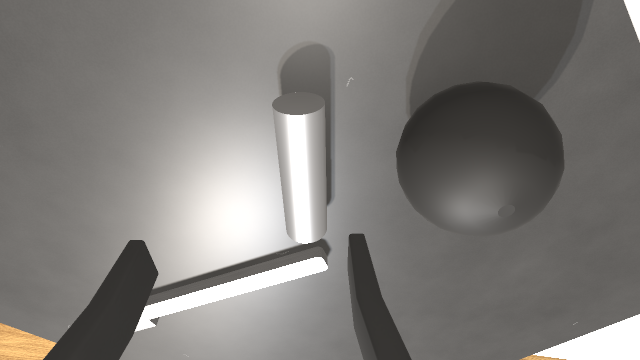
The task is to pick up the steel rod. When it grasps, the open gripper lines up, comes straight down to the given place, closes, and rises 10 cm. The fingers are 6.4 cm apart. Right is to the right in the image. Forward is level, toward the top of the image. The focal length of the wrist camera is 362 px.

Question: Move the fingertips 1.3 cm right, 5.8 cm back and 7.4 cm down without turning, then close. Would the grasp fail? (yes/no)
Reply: no
